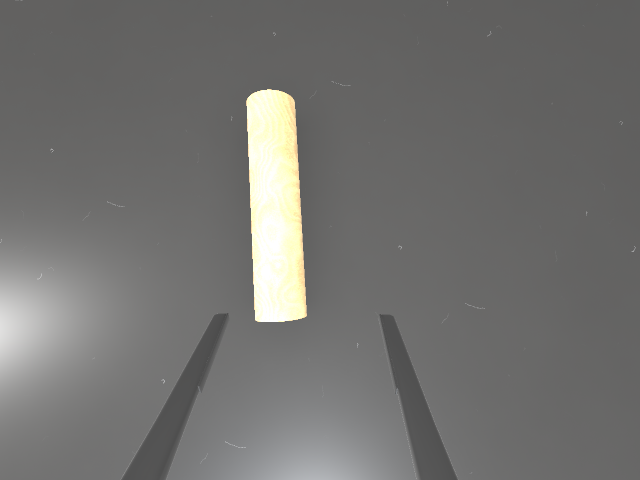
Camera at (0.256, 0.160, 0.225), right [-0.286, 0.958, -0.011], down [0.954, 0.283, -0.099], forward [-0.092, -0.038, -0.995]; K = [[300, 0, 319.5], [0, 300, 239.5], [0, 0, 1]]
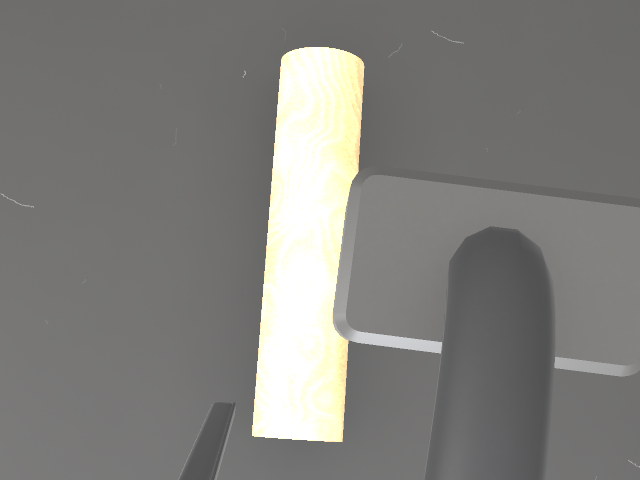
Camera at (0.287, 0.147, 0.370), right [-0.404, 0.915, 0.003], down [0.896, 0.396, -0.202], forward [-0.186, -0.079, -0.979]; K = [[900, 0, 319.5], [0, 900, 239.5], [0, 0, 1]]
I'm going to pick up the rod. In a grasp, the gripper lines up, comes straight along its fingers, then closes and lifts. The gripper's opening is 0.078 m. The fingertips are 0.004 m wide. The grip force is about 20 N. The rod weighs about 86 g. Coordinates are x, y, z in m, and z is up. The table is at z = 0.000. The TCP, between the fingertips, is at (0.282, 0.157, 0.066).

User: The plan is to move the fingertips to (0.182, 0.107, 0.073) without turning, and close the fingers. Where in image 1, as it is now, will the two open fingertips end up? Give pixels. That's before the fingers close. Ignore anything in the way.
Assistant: (194, 108) and (340, 108)

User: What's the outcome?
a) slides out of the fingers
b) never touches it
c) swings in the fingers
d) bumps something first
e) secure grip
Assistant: b

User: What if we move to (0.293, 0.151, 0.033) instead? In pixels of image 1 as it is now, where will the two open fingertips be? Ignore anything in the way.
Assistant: (230, 321) and (355, 321)
